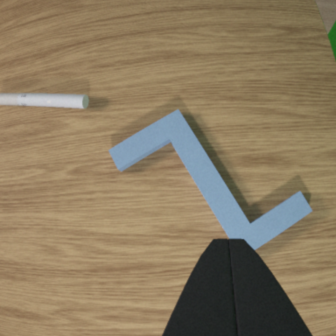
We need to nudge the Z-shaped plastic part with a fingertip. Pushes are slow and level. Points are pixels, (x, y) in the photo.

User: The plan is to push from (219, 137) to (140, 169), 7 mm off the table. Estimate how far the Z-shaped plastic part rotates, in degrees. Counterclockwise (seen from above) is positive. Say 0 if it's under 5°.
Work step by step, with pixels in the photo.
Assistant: In the photo, it goes mostly left.
The center of mass is at (208, 181).
The push's line passes above the center of mass.
Pushing left, above the center of mass, turns it counterclockwise.
Answer: 36
